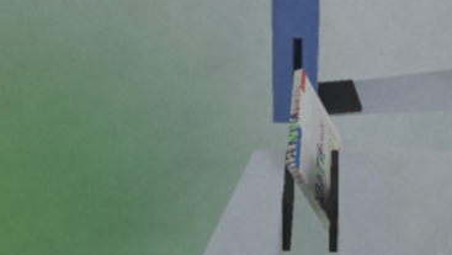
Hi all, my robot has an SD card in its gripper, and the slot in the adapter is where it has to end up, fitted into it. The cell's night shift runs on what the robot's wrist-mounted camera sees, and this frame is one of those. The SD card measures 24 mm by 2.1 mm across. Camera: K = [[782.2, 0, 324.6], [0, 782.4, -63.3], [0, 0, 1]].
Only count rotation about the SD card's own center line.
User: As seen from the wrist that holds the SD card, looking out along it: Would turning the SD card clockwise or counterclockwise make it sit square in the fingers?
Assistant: Clockwise

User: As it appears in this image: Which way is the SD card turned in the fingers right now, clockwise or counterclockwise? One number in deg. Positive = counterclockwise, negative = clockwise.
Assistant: 25
